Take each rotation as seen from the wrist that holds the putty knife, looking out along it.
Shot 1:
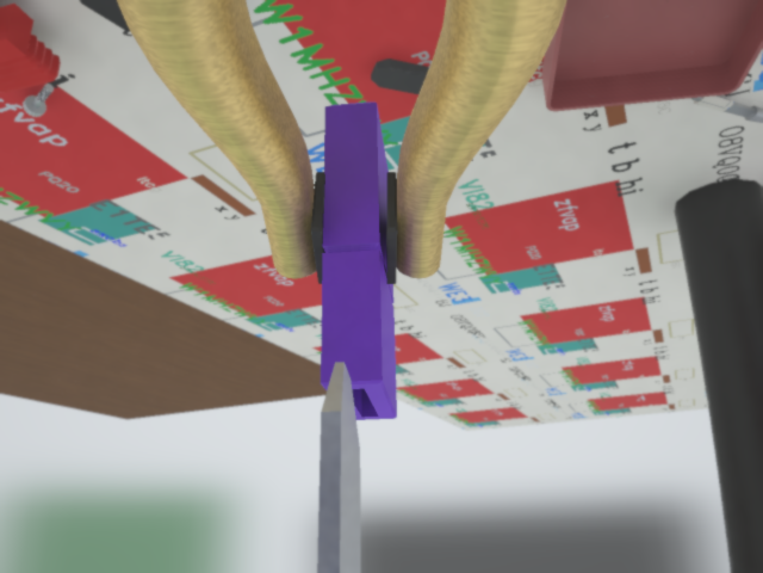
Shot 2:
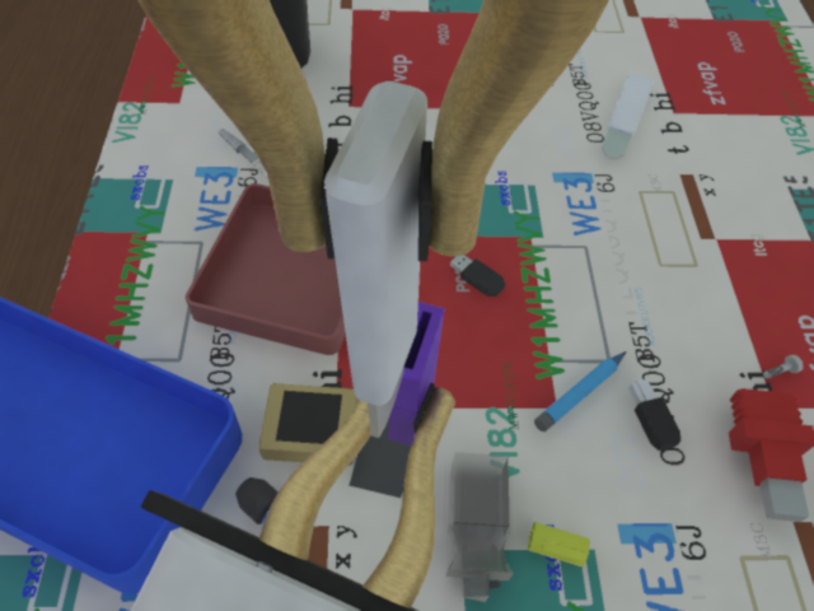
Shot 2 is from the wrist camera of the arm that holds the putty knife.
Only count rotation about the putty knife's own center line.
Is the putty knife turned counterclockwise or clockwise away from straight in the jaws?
clockwise
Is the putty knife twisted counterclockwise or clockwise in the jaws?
clockwise
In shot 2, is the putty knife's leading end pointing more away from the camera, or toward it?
away
